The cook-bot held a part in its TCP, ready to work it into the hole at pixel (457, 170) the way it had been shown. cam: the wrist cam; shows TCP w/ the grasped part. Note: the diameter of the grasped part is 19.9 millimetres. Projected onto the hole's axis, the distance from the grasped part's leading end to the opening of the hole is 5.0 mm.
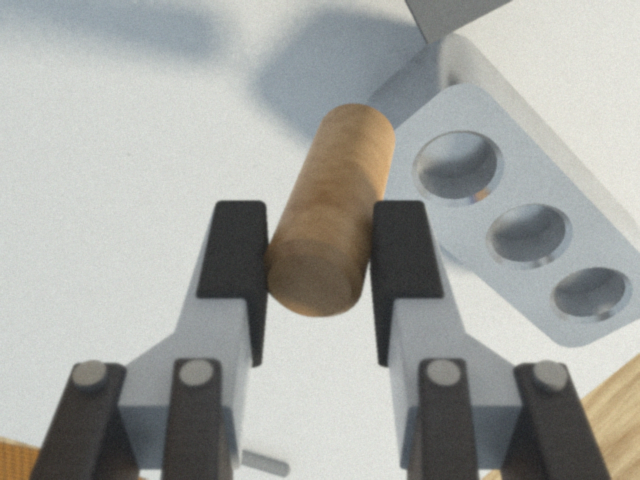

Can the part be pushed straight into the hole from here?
No. Swing the part's tail end 8° to the right, pivoting on its leading end. Move the part 25.2 mm to the right and 17.2 mm further from the camera. Then push it straight in.

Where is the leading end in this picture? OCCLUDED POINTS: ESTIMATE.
(357, 135)

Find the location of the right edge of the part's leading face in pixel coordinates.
(388, 133)

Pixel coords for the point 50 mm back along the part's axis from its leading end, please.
(317, 260)

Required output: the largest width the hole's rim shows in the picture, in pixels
81 px

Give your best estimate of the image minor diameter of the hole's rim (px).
65 px

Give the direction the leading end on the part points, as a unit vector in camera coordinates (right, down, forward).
[0.20, -0.62, 0.76]

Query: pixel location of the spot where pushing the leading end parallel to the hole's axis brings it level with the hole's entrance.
(357, 125)
